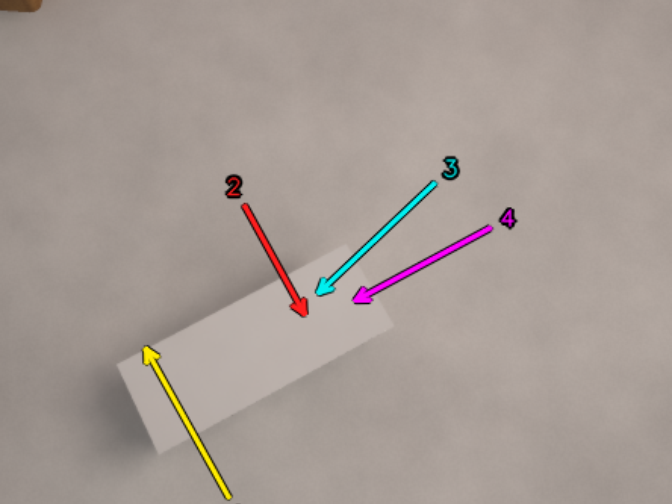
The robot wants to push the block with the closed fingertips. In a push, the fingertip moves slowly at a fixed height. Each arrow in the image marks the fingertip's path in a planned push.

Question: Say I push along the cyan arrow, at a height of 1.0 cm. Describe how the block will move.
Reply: It slides along with almost no turn.
